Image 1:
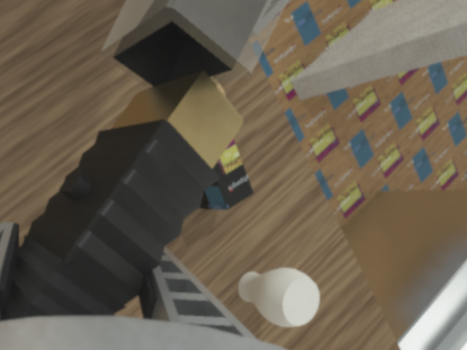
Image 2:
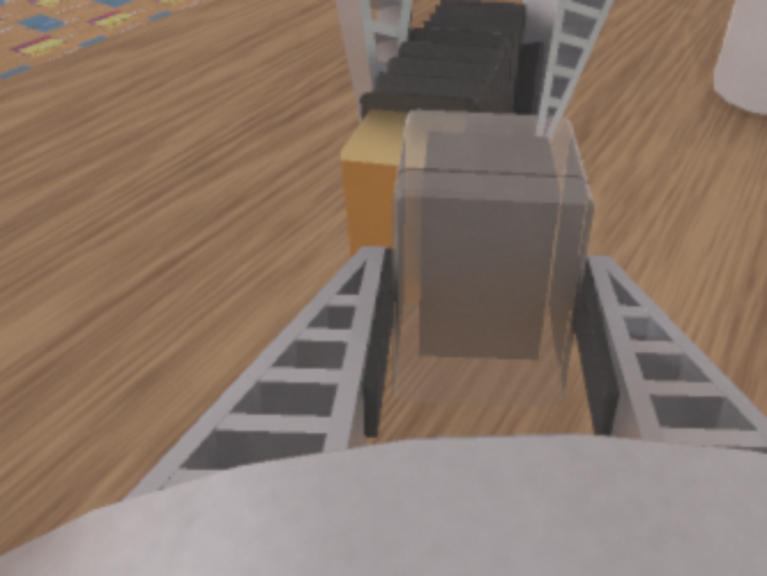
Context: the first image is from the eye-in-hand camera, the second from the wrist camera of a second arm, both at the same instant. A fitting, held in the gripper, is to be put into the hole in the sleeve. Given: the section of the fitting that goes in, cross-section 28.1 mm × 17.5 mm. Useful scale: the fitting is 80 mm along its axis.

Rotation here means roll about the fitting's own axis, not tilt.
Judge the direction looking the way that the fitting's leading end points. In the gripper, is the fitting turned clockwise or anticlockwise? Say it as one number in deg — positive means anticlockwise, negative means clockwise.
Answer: -24.2

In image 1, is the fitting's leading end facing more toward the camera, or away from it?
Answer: Away
